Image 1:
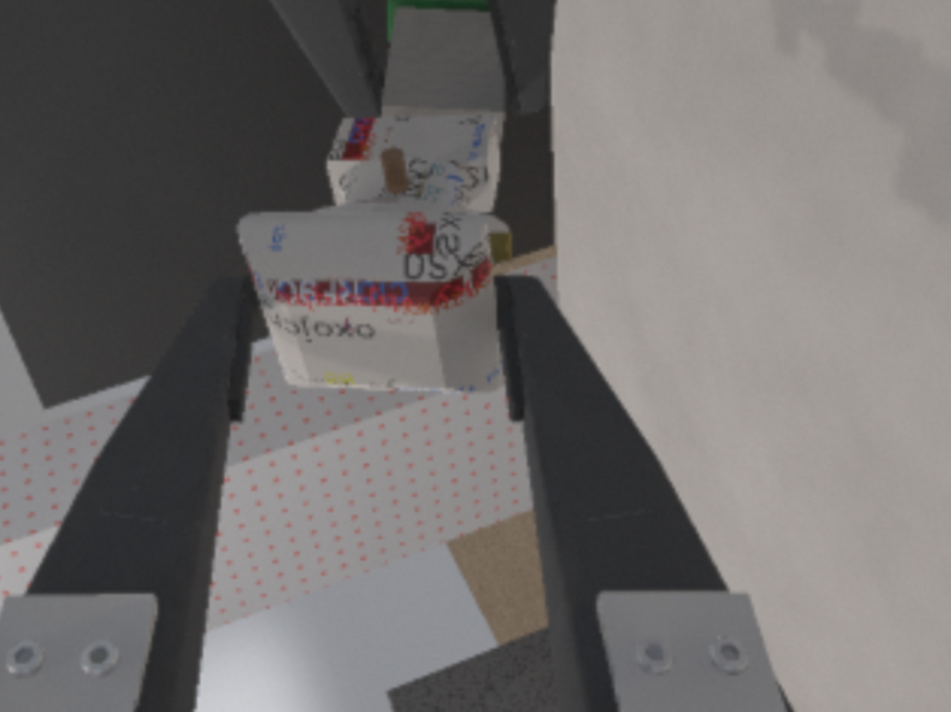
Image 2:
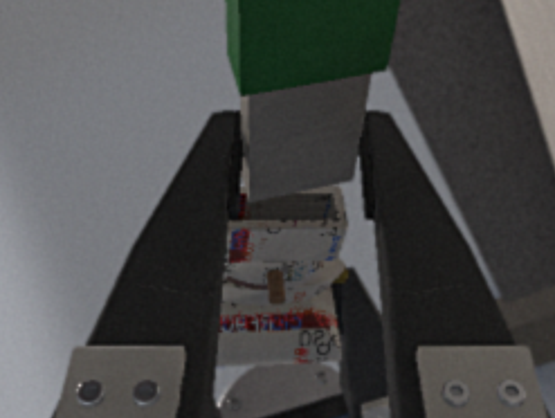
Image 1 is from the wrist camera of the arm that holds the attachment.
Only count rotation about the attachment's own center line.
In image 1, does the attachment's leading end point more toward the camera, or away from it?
Away

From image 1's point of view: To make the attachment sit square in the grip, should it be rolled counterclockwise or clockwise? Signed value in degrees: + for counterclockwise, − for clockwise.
-9
